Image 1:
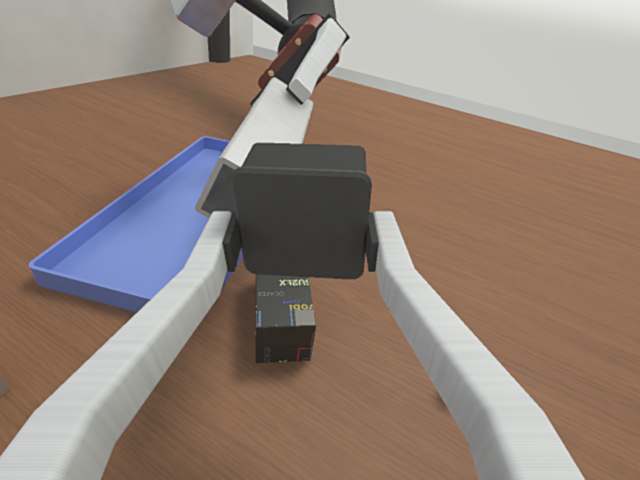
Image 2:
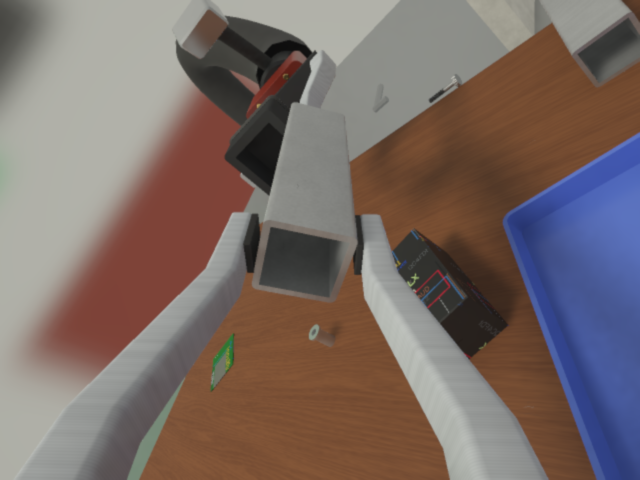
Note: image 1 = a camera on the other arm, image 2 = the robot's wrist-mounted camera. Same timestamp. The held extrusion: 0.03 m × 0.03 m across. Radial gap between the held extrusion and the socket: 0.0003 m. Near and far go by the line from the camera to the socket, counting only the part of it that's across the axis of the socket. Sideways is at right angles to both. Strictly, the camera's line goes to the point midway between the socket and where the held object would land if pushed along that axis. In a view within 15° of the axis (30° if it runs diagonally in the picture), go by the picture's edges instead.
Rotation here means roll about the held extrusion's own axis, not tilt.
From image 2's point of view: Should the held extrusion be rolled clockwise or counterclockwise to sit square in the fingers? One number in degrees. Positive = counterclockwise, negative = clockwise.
13
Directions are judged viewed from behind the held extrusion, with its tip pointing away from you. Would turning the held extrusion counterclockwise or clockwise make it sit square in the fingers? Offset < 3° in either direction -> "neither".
counterclockwise
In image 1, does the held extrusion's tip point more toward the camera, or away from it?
toward
